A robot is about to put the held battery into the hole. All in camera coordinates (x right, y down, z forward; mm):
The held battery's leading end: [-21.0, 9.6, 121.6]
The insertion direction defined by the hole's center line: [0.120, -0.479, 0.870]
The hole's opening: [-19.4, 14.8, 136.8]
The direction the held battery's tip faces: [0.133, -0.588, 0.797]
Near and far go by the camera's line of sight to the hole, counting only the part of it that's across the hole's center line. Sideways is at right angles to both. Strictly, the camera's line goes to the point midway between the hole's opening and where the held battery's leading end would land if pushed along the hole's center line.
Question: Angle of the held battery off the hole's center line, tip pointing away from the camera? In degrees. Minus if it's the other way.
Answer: -7
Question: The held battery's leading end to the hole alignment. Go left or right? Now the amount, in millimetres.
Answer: 5 mm right
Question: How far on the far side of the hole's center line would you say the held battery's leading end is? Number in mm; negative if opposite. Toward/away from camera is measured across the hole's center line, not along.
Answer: -11
